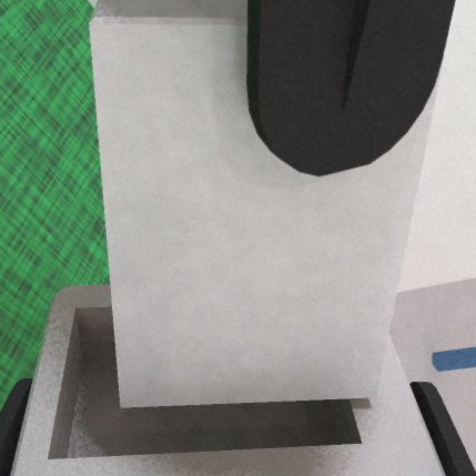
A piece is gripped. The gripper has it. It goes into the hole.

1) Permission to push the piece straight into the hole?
Not yet. Shift the piece 6.6 mm left and 3.5 mm towards the camera. Then guide it straight in.
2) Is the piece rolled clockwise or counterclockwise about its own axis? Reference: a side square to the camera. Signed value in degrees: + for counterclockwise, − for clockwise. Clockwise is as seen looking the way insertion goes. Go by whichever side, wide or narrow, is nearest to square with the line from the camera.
+7
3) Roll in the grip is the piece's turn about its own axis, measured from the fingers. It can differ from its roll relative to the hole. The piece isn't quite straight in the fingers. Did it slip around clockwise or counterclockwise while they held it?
It slipped around clockwise, 23 degrees.
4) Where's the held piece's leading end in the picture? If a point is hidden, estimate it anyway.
[242, 344]
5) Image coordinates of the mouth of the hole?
[203, 368]
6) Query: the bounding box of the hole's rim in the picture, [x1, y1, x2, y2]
[47, 300, 362, 459]
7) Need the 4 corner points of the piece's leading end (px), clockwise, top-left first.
[133, 299], [337, 294], [370, 397], [124, 407]
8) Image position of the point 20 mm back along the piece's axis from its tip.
[247, 249]
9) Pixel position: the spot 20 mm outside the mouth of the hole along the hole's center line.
[203, 274]
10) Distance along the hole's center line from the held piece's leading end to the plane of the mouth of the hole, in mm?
2.3 mm
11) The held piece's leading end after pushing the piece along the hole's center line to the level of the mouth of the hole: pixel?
[242, 354]
